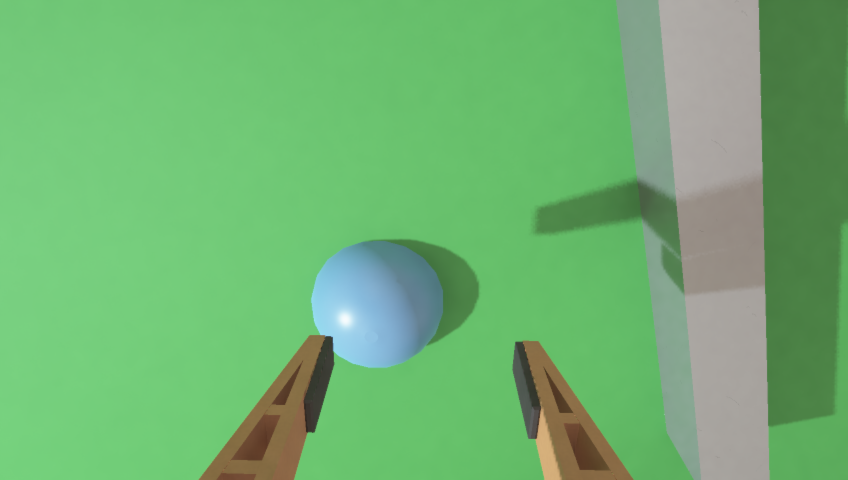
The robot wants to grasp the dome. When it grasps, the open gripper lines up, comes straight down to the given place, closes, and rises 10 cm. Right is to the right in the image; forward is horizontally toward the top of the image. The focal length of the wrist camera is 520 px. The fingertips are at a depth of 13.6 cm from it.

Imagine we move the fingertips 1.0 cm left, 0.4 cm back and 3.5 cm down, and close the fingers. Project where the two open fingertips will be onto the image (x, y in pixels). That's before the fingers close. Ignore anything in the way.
(323, 296) and (467, 300)

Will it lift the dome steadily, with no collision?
No

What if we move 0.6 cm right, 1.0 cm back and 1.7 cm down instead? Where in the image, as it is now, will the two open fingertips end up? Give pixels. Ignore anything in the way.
(365, 344) and (522, 348)

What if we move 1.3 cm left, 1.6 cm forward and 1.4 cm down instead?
(291, 272) and (461, 277)
